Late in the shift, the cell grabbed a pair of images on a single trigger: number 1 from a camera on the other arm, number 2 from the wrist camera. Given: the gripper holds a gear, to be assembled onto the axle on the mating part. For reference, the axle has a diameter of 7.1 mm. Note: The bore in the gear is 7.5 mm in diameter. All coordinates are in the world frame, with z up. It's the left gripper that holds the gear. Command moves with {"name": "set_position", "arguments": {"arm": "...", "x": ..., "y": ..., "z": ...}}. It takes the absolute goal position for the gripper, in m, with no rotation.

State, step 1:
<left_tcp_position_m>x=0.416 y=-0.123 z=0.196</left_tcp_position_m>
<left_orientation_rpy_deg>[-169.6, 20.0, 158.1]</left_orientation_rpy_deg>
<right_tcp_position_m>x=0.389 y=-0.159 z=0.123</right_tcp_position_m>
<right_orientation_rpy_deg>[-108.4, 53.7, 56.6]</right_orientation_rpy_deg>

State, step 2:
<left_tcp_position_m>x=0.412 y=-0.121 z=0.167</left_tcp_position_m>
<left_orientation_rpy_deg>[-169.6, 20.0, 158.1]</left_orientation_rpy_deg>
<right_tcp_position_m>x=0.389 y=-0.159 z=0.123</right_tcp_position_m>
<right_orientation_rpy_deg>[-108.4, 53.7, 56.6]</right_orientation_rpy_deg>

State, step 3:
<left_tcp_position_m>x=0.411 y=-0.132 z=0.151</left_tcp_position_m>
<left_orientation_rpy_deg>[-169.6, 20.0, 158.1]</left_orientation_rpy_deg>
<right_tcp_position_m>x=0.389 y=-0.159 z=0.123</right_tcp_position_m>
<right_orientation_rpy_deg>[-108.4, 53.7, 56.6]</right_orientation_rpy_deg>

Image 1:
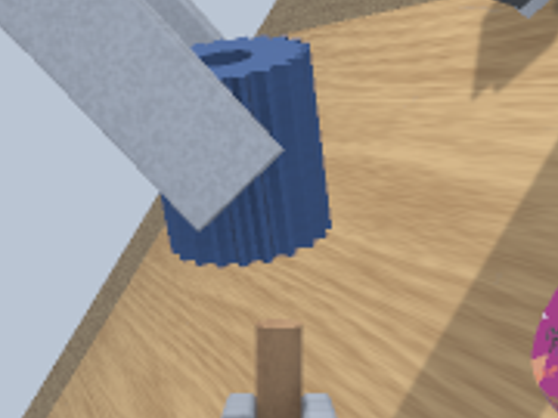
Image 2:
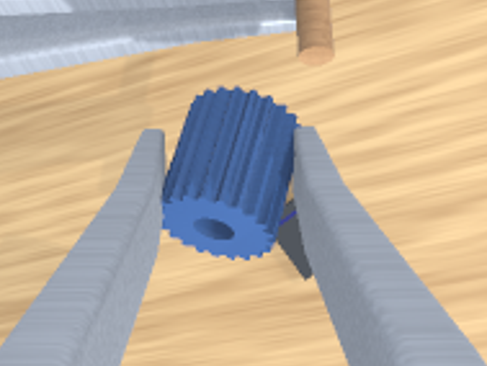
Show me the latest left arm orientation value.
[-169.6, 20.0, 158.1]
